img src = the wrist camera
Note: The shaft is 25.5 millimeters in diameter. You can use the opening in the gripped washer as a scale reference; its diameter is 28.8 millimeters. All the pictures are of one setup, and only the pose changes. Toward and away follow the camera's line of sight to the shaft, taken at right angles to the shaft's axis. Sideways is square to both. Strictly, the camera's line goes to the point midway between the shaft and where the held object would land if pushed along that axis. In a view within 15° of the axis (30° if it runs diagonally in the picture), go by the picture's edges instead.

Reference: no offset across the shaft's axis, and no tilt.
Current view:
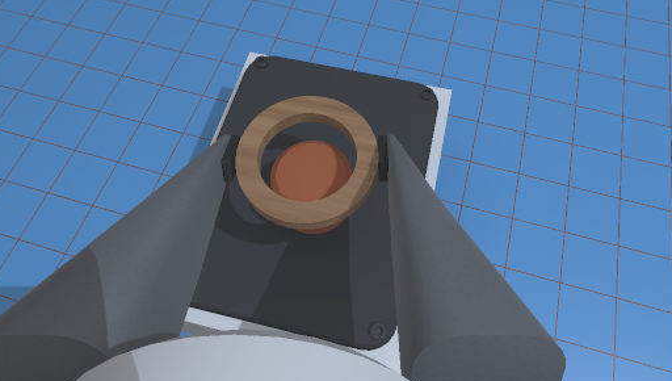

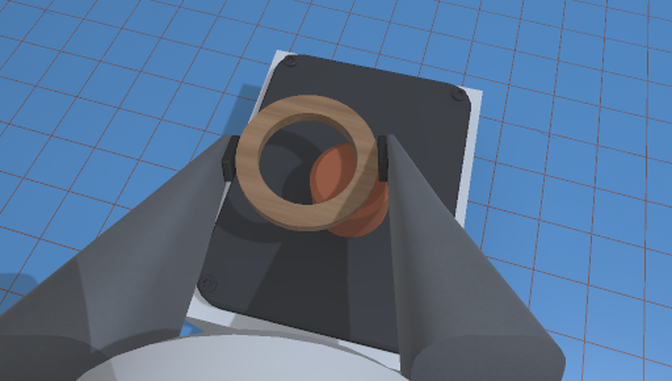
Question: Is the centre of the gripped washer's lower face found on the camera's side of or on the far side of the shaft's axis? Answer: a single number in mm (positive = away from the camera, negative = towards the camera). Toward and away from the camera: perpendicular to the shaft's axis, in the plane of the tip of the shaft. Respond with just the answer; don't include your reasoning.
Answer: +3

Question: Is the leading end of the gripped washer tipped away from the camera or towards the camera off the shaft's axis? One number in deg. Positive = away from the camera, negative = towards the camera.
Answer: +4

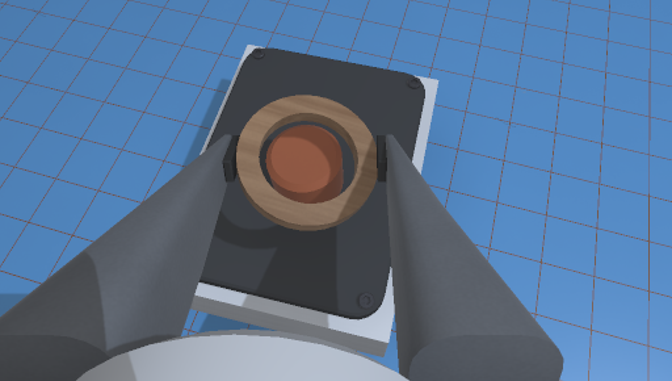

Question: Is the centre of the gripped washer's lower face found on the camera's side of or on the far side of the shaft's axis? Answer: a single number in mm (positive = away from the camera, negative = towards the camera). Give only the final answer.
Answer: -11

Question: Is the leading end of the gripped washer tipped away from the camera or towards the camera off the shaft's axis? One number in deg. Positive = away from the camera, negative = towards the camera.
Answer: +5

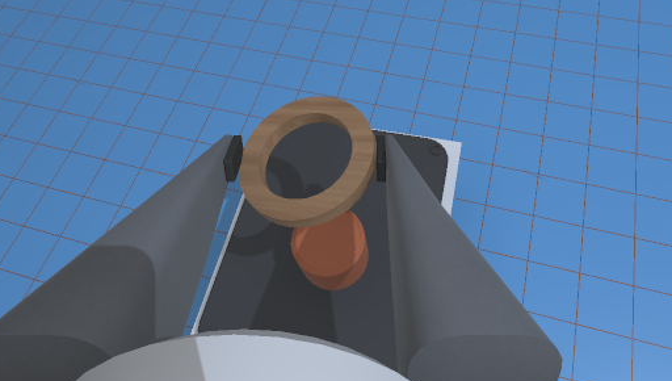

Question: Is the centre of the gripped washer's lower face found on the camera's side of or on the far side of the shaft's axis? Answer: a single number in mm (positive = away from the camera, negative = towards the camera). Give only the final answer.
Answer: +11

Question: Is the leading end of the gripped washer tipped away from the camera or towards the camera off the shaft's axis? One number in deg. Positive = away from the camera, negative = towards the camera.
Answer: -6

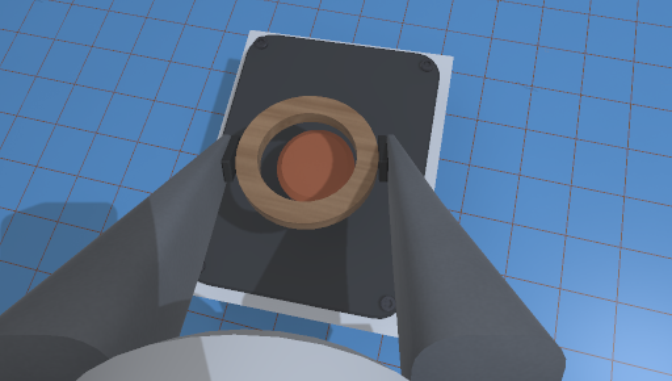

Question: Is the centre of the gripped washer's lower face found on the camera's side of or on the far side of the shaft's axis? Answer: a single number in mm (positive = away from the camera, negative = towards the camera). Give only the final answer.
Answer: -3

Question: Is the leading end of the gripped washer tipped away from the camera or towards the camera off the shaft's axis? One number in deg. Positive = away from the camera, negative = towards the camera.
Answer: -6

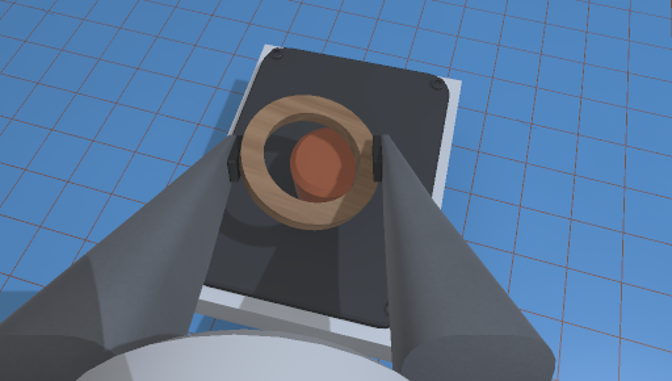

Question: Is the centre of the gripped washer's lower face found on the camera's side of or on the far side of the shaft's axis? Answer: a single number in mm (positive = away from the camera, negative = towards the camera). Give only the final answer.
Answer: -6

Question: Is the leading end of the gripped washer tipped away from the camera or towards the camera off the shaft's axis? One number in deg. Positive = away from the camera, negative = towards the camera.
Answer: +4

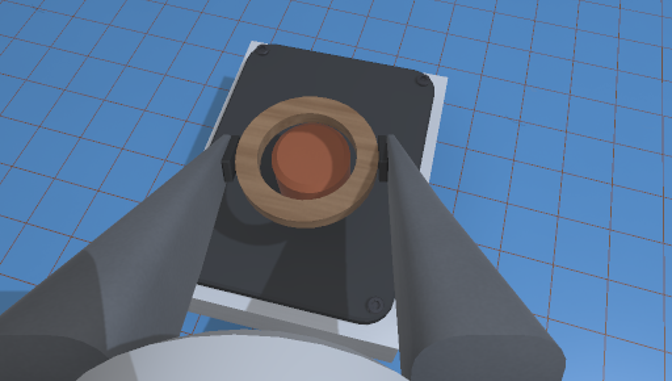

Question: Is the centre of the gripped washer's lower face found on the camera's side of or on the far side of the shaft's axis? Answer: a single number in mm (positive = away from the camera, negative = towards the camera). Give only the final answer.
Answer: -8

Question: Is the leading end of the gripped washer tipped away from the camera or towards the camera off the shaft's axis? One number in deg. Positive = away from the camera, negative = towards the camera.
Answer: -2

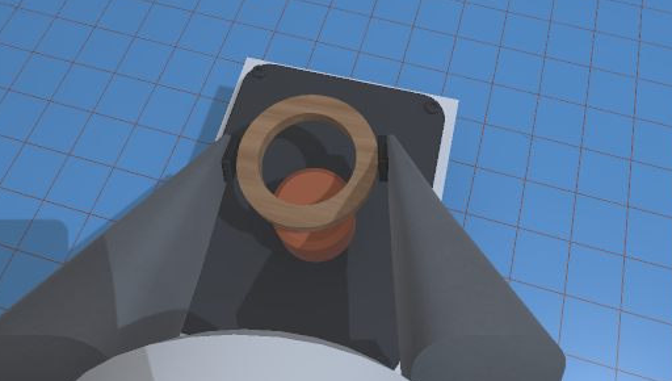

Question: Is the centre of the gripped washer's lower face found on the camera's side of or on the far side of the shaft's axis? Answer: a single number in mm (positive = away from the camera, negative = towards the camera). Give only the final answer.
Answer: +11

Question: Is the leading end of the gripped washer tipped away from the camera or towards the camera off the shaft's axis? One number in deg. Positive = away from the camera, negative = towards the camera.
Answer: -1
